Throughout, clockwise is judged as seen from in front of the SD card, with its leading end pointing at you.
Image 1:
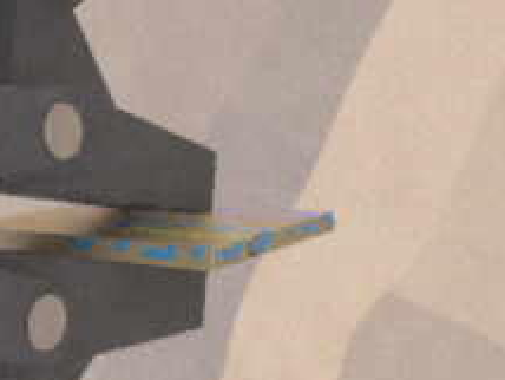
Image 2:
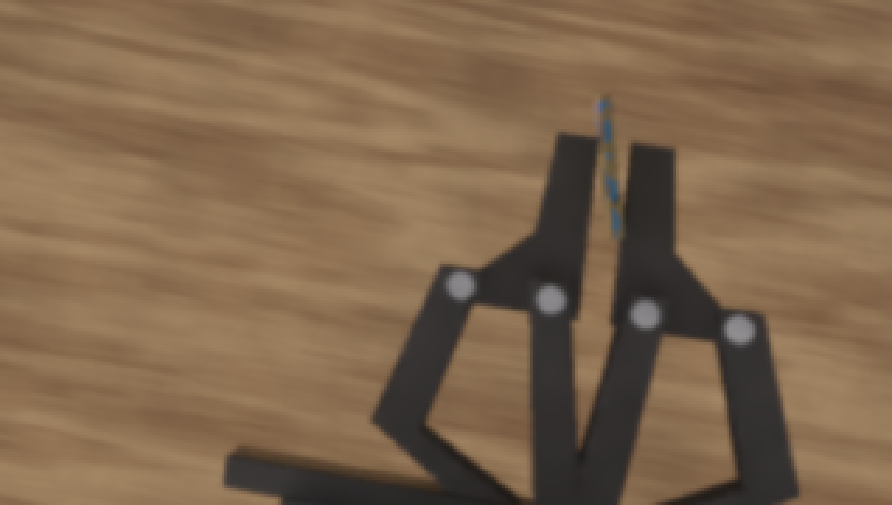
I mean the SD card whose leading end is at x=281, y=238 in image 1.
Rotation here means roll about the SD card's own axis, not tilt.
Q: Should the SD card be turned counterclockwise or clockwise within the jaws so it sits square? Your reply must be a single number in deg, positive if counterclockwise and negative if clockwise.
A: -11.4
